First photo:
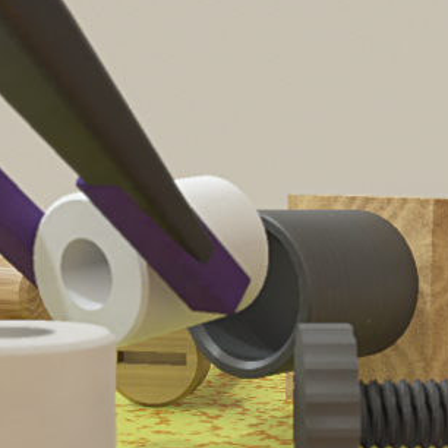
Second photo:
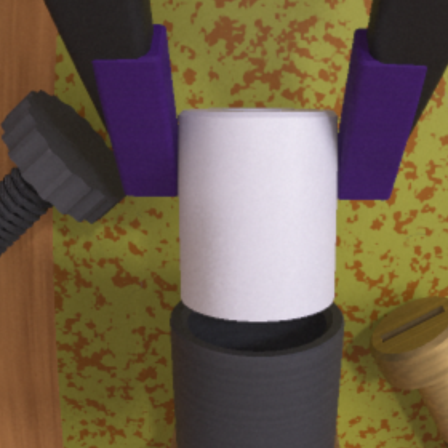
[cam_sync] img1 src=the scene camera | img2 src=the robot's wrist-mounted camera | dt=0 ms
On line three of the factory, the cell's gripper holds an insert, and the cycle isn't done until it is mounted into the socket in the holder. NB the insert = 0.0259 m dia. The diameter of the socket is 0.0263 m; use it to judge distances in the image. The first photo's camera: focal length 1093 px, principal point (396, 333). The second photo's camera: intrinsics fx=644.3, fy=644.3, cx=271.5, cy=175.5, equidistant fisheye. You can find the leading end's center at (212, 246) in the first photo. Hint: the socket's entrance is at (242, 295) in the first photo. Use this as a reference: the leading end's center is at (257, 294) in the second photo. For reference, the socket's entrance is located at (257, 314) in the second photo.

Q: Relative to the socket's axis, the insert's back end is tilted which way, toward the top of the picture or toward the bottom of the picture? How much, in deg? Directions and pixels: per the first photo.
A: Down, 7°
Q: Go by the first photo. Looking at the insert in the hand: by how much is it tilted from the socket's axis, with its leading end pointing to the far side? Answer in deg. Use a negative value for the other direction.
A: 0
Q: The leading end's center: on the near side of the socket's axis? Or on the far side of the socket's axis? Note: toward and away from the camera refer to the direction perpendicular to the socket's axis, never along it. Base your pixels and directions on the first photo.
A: Near side
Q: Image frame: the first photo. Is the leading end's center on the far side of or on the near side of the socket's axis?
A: Near side
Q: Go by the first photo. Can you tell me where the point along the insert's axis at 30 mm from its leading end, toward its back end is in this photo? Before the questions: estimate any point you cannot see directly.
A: (91, 272)
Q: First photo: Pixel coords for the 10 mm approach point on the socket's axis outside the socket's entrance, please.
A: (207, 298)
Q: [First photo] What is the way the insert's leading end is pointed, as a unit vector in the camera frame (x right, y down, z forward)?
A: [0.52, -0.21, 0.83]
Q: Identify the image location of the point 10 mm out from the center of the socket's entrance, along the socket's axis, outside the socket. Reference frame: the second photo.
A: (258, 265)
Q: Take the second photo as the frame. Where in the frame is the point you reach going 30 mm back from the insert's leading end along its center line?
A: (258, 117)
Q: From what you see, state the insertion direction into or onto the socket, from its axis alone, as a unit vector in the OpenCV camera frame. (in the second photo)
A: [-0.02, 0.97, 0.24]
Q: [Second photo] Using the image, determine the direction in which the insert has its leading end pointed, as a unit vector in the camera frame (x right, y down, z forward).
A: [-0.01, 0.99, 0.13]
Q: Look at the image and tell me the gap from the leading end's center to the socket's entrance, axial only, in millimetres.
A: 8.5 mm
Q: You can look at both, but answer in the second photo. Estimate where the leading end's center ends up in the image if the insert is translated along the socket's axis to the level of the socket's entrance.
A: (256, 338)
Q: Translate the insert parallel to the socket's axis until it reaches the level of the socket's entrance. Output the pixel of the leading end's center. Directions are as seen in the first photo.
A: (242, 245)
